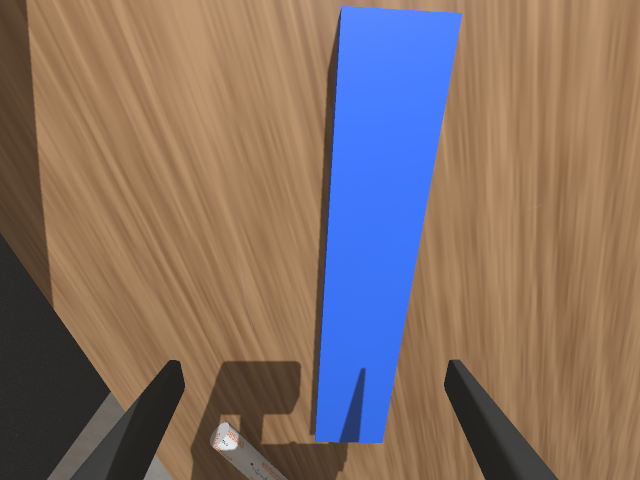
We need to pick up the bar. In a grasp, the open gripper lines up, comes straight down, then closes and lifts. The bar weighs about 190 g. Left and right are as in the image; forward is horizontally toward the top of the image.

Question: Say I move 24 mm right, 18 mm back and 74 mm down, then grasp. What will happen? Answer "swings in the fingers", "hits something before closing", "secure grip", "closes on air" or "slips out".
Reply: secure grip

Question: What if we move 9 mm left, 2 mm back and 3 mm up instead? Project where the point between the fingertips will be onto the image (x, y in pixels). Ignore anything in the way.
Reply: (283, 385)

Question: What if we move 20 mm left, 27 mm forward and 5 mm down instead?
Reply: (238, 284)

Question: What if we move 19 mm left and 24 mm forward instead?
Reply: (242, 302)

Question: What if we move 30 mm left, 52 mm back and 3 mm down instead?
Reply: (234, 475)

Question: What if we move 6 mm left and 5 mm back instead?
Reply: (296, 386)

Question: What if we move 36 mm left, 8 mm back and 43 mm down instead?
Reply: (230, 309)

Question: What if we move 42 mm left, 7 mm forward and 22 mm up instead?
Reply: (117, 432)

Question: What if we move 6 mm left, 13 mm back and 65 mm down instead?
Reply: (303, 290)
